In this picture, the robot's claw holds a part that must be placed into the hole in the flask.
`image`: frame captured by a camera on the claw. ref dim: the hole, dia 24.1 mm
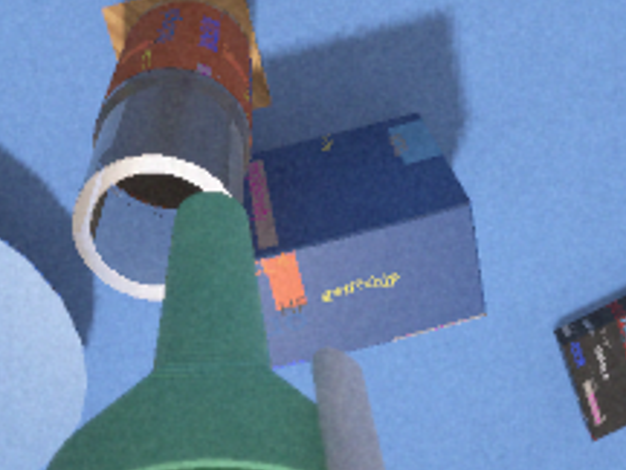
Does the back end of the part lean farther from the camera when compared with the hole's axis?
no
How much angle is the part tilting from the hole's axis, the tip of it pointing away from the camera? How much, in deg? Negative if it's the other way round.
+3
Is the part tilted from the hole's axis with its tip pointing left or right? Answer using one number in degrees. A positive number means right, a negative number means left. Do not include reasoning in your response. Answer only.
-2
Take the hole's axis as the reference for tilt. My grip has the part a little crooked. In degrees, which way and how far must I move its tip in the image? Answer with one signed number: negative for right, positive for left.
-2°
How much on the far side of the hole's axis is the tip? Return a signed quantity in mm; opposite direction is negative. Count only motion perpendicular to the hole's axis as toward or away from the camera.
-12.6
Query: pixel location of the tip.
(211,224)
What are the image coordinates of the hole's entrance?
(156,231)
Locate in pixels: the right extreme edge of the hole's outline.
(223,239)
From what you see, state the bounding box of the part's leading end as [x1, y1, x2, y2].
[174, 191, 248, 255]
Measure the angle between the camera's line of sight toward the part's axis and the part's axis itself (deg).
28 degrees
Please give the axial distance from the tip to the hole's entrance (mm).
16.2 mm
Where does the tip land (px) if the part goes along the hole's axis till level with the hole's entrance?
(214,176)
